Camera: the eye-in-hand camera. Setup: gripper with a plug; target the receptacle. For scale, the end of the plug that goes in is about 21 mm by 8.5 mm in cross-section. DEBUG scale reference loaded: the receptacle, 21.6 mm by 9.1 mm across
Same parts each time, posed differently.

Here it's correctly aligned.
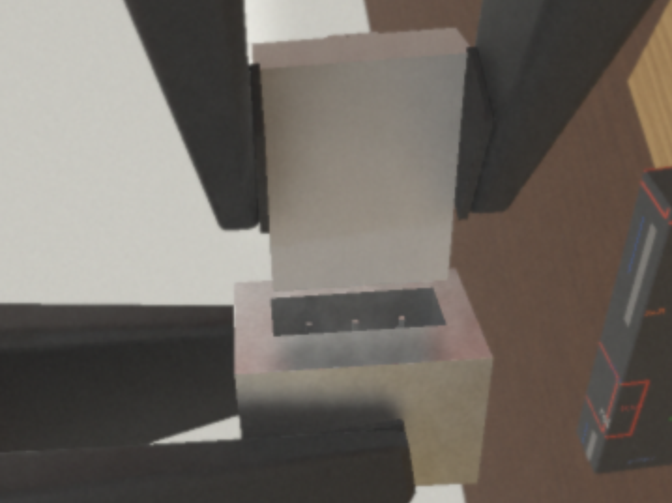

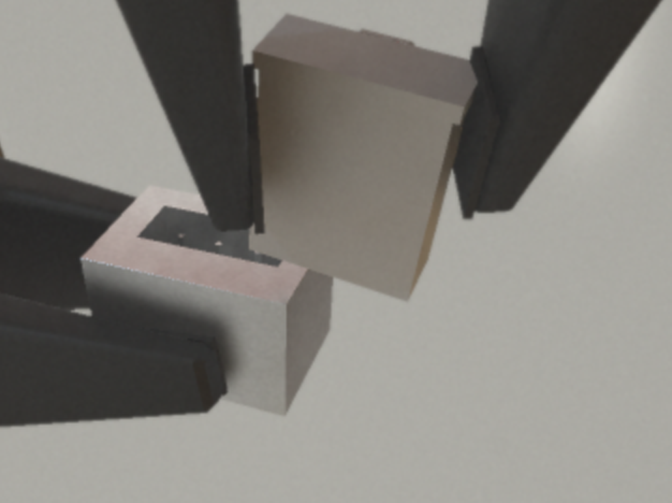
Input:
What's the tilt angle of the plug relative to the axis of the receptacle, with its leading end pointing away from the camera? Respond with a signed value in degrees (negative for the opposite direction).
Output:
7
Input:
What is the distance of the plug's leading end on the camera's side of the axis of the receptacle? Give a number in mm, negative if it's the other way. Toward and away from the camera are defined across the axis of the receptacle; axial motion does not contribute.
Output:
13.6
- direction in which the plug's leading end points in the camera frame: [-0.03, 0.66, 0.75]

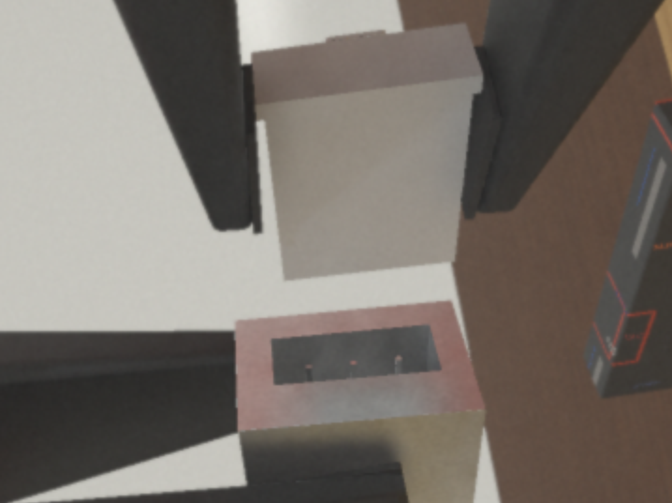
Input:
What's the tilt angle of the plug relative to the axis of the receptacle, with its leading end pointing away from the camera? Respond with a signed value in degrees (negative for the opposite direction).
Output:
10
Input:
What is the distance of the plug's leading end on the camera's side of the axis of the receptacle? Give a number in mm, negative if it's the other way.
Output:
-5.8
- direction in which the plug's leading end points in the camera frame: [0.12, 0.58, 0.80]
